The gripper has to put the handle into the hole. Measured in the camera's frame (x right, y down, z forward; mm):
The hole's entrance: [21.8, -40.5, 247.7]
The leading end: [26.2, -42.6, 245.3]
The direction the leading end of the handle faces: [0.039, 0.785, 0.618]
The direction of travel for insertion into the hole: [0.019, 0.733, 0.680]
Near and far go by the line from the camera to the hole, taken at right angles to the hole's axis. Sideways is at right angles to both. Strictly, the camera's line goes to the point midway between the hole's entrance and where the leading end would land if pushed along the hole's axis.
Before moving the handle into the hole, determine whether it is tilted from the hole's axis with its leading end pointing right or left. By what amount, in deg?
right, 2°
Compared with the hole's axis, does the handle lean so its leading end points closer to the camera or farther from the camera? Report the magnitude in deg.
closer, 5°
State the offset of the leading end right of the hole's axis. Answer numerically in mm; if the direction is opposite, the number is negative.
+5
